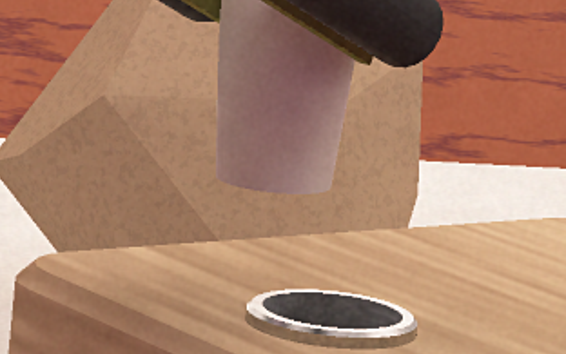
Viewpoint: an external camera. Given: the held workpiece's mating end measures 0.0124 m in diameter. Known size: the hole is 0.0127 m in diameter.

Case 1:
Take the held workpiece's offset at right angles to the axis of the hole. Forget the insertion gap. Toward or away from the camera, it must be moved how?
Toward the camera

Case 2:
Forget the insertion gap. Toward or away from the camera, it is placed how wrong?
Too far away from the camera

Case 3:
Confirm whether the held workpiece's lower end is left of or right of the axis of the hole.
Left

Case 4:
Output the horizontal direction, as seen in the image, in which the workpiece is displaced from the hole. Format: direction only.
left

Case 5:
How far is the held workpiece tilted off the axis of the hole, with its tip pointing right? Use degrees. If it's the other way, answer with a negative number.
0
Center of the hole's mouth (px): (332, 310)
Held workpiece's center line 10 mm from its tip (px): (284, 72)
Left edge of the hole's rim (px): (262, 302)
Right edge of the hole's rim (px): (402, 317)
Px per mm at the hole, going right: 11.2
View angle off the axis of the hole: 76°
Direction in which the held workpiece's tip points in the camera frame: [-0.11, 0.98, 0.16]
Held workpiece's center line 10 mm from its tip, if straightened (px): (284, 72)
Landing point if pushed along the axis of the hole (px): (261, 287)
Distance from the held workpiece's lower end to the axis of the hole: 9 mm
